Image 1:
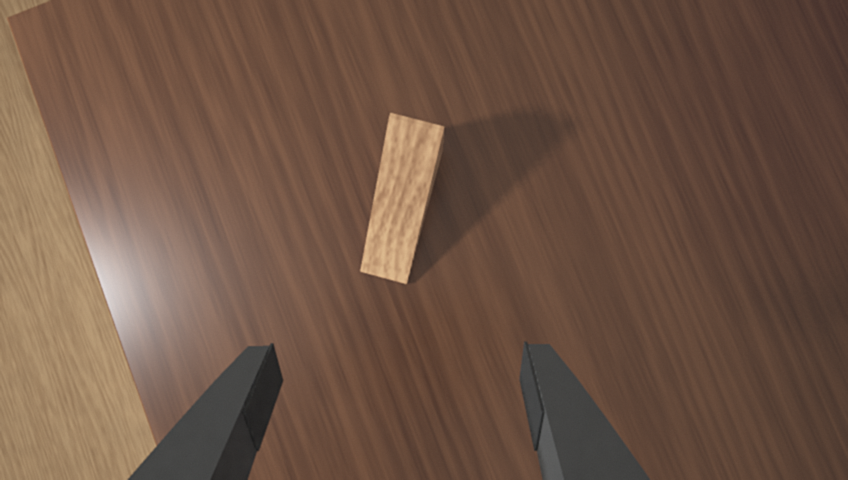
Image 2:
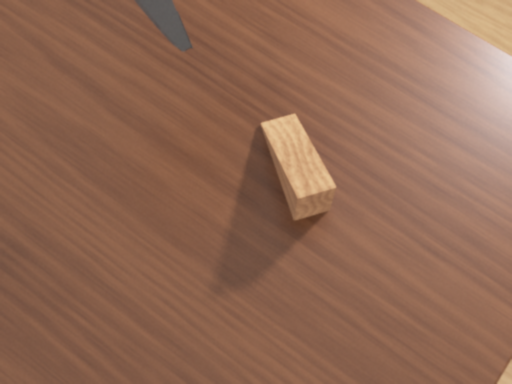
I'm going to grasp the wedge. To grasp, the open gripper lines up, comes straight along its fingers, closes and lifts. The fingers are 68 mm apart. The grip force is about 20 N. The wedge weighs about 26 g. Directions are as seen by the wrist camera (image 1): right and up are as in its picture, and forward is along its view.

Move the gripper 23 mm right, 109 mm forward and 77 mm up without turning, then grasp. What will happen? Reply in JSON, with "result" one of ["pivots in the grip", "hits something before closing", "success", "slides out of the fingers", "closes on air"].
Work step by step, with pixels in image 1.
Open fingertips: (389, 158) and (520, 156)
Their height above the table: 8 mm
Way in: a finger hits the wedge at (386, 192).
Answer: {"result": "hits something before closing"}
